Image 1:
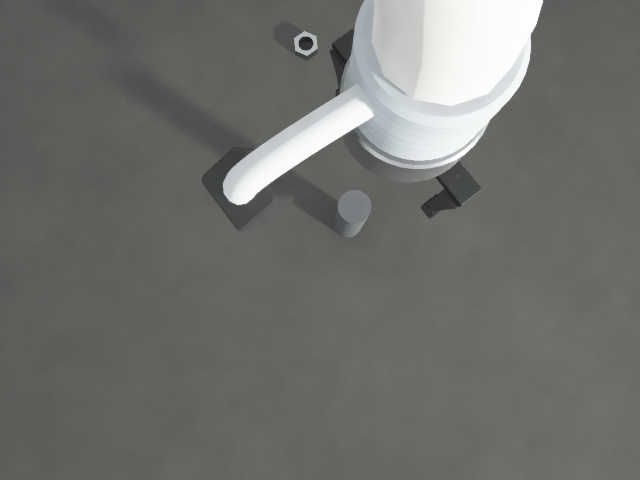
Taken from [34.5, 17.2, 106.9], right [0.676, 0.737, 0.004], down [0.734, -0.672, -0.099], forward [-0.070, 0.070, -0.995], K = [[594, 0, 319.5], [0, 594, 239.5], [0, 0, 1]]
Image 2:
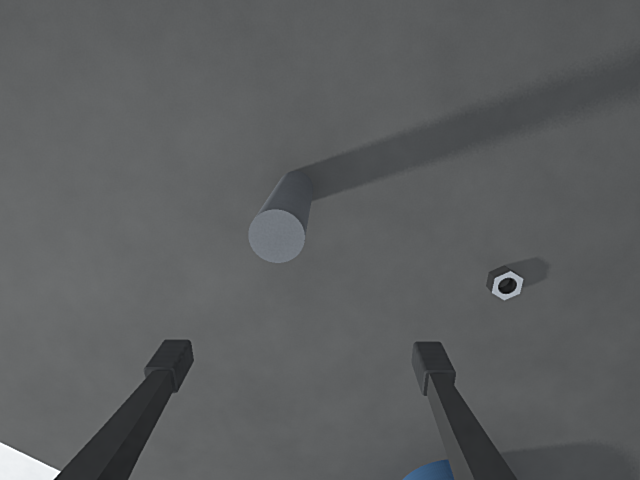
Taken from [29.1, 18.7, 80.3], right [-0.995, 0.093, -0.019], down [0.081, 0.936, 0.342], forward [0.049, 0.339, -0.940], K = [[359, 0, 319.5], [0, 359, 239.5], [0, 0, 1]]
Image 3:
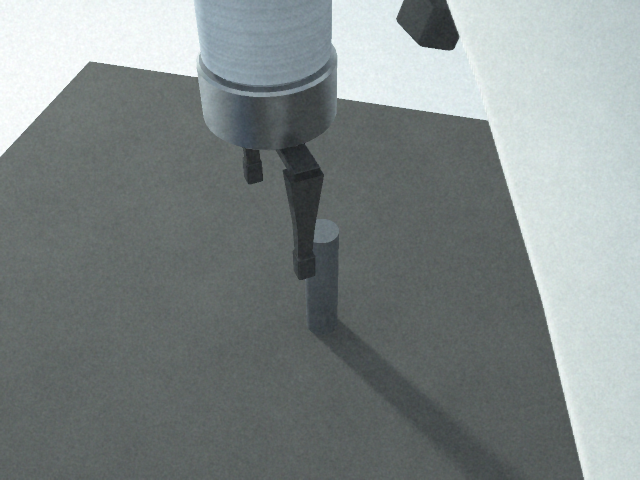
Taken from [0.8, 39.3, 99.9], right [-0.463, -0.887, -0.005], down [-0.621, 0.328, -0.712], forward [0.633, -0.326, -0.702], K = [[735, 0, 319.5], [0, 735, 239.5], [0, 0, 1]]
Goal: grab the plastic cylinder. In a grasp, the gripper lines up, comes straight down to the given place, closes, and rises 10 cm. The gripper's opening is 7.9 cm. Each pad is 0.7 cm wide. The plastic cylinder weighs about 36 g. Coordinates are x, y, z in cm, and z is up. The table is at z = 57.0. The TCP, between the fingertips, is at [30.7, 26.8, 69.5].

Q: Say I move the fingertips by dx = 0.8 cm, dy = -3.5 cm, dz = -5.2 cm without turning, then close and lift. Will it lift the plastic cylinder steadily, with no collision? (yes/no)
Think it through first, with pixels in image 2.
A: Open fingertips: [199, 218] and [369, 218]
Their height above the table: 7.3 cm
Way in: clear.
The fingers overlap it by 2.2 cm from their tips.
Width at the pads: 2.2 cm
Once gripped, the pads press on it head-on.
Weight: about 36 g
Center of mass: [288, 207], 0.1 cm horizontally from the middle of where it's gripped
The pads can hold that.
Answer: yes

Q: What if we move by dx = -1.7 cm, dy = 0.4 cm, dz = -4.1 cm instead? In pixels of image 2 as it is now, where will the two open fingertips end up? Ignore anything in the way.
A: [261, 299] and [430, 300]

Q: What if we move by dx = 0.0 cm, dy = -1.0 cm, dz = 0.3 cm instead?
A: [183, 332] and [413, 334]

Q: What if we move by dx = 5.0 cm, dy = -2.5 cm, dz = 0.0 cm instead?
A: [38, 301] and [265, 302]
